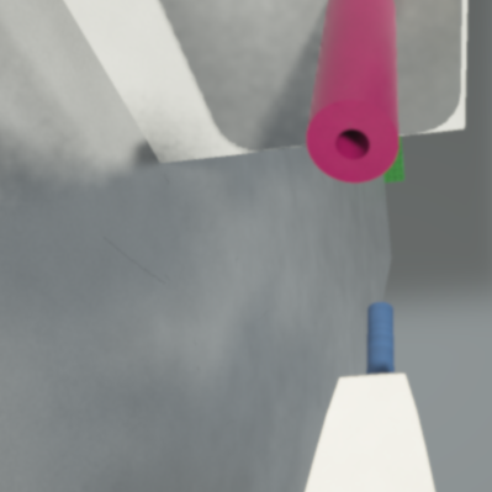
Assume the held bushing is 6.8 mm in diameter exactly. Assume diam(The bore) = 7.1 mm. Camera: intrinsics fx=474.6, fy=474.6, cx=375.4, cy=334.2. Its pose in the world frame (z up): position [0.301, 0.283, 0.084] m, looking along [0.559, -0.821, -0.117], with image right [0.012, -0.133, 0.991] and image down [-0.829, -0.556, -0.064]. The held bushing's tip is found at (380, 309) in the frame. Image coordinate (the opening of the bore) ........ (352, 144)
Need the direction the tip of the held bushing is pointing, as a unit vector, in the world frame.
[1.00, 0.00, -0.01]

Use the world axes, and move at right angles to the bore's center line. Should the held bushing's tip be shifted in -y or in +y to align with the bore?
+y

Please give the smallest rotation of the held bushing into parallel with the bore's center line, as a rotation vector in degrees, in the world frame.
[0, 0, 0]

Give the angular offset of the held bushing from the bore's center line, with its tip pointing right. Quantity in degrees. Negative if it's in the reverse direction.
0

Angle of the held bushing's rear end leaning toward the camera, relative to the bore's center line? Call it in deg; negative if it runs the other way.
0

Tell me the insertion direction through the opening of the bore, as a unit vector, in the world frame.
[1.00, 0.00, 0.00]

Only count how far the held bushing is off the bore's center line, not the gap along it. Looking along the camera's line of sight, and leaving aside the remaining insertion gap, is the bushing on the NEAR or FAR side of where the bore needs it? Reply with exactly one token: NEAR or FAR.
FAR

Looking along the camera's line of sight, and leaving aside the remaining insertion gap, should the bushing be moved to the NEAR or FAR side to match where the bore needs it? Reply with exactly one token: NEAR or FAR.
NEAR
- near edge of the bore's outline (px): (352, 128)
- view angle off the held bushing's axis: 53 degrees
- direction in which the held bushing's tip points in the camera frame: [0.00, -0.83, 0.56]
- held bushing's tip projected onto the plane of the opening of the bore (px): (380, 278)
